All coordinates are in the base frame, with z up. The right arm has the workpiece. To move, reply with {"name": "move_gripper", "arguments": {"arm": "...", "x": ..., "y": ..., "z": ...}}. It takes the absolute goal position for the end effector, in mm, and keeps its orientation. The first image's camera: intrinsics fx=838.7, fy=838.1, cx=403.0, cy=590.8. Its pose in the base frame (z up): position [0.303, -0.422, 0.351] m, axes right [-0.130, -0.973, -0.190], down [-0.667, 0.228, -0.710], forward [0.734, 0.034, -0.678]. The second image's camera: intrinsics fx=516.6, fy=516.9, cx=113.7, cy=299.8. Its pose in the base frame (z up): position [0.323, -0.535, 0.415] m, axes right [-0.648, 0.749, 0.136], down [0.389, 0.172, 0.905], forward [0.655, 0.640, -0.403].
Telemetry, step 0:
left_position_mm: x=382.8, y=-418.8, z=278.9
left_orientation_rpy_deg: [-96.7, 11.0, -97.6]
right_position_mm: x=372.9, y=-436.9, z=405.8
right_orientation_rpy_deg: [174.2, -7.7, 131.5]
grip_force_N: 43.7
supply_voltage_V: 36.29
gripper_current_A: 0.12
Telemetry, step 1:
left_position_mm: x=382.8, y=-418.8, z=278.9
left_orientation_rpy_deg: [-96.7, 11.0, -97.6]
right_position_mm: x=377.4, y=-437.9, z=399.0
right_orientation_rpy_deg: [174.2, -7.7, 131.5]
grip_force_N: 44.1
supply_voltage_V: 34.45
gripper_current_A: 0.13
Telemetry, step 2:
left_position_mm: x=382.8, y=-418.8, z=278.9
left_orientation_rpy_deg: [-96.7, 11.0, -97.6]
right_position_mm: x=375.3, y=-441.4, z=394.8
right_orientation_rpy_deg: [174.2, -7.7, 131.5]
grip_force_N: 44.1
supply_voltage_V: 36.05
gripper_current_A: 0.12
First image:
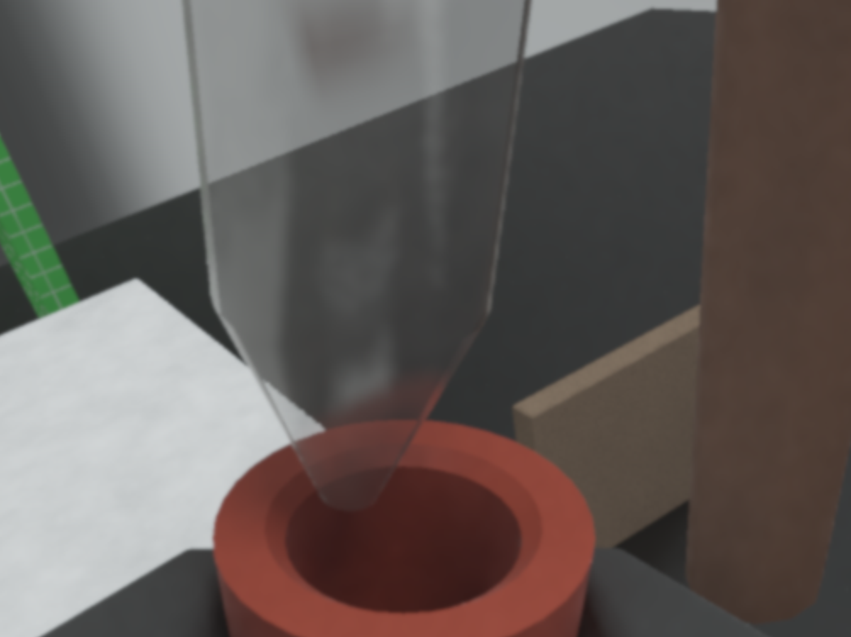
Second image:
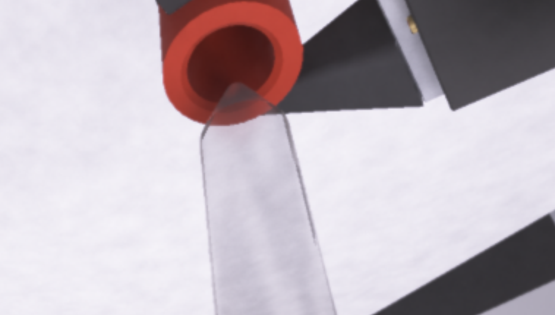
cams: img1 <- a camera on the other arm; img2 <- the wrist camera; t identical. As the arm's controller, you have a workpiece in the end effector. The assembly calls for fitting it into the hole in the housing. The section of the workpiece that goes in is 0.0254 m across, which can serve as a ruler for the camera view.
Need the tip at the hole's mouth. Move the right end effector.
{"name": "move_gripper", "arguments": {"arm": "right", "x": 372.6, "y": -446.6, "z": 391.8}}
